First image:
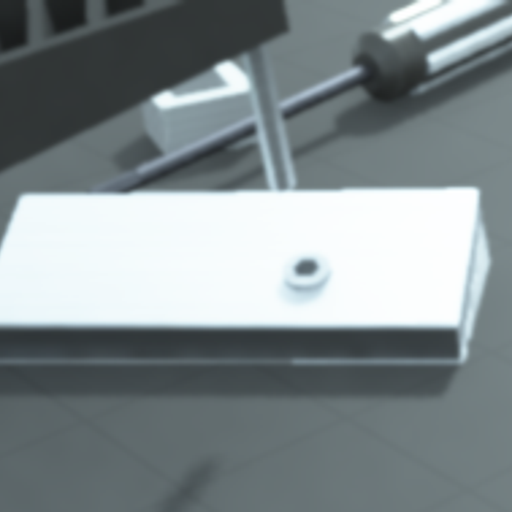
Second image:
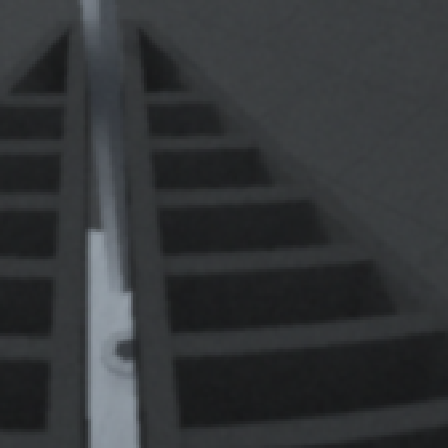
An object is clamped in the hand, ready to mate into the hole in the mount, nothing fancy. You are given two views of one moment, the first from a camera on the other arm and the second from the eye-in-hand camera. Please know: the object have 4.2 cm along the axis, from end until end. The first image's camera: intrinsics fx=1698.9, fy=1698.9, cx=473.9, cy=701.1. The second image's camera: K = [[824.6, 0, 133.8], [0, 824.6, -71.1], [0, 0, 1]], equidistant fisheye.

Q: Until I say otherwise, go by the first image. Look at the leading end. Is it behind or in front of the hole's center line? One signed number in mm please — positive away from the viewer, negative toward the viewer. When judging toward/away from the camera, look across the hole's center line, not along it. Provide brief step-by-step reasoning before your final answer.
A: The first image: leading end at (283, 187), hole at (306, 267)
The second image: leading end at (122, 285), hole at (129, 350)
Let g be the gap along the axis, d the offset away from the first image's camera, and s the offset to the right in the first image
s ≈ -0.7 mm
In the first image it looks 11.2 mm out along the axis: 0.77 g + 0.63 d = 11.2
In the second image it looks -0.8 mm across the axis (right is positive): -1.0 d - 0.07 s = -0.8
Solving: g = 13.9 mm, d = 0.8 mm
Answer: 0.8
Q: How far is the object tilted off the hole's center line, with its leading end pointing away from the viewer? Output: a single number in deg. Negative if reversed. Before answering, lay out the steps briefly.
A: Leading end at (283, 187)
10 mm back along its center line: (269, 123)
If it were straight, that would be at (269, 126)
The difference has a component of 2.3 px away from the viewer
At about 4.5 px/mm, that's 2.3 / 4.5 = 0.5 mm
Its tail end leans asin(0.5 / 10) = 3° that way, so its leading end points toward the viewer
Answer: -3
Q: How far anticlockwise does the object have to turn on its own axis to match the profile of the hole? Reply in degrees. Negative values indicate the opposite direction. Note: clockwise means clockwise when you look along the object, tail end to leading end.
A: -15
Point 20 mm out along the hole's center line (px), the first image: (280, 152)
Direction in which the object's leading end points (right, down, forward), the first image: [0.09, 0.62, 0.78]
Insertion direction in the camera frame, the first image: [0.09, 0.58, 0.81]
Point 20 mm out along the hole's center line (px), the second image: (129, 244)
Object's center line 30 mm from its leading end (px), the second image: (104, 76)
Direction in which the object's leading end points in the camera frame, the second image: [0.05, 0.92, 0.38]
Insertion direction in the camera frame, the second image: [0.00, 0.92, 0.38]
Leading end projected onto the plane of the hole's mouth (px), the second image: (122, 354)
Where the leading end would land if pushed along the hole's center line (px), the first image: (300, 264)
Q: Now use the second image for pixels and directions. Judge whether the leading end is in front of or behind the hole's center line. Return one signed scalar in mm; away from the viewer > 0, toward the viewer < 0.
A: -0.8
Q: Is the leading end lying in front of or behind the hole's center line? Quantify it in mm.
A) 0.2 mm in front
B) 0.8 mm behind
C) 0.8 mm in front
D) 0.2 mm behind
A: C
